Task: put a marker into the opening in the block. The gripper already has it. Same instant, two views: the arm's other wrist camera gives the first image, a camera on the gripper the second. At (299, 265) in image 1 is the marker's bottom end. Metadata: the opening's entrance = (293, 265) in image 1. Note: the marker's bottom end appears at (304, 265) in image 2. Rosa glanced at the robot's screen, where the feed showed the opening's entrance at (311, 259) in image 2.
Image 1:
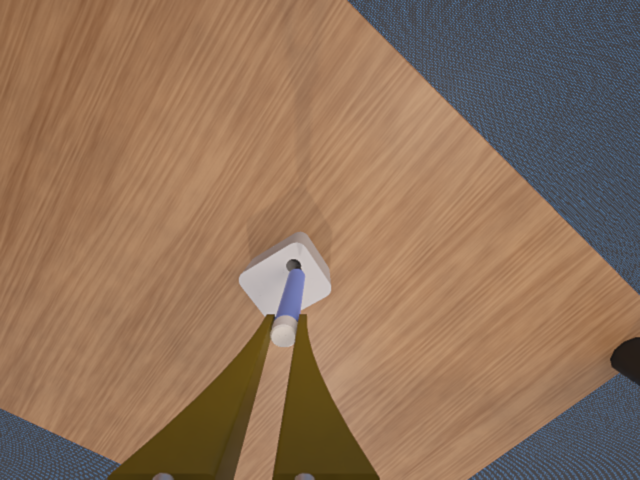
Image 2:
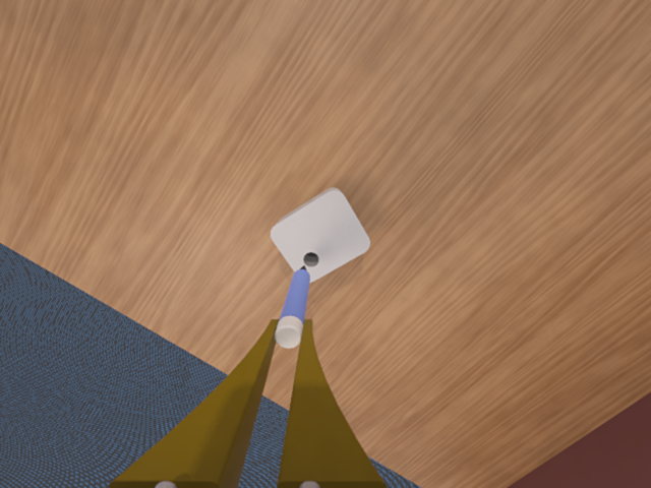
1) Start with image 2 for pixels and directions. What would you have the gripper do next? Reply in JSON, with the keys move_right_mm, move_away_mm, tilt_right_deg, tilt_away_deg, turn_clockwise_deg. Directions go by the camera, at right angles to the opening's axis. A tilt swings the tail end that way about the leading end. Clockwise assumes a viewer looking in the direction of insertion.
{"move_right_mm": 5.5, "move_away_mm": -5.0, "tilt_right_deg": 0, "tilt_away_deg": 0, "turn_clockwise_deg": 0}

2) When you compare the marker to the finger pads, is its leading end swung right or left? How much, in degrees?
0.0°
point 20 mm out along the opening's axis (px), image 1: (291, 274)
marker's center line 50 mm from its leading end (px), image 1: (293, 289)
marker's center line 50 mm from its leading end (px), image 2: (298, 289)
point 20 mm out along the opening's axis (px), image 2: (309, 267)
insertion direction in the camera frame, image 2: [0.00, -0.29, 0.96]
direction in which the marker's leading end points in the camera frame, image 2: [0.00, -0.29, 0.96]

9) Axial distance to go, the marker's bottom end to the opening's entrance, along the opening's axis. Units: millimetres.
Unclear at this size: about 0 to 13 mm. A closer look would help.
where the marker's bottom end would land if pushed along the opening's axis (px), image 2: (304, 263)
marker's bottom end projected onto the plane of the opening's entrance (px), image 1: (299, 262)

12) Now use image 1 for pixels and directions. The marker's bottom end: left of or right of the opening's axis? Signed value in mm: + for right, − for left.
5

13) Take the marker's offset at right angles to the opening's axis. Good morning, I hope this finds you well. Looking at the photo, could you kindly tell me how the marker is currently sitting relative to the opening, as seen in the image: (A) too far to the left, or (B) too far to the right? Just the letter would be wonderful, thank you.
B
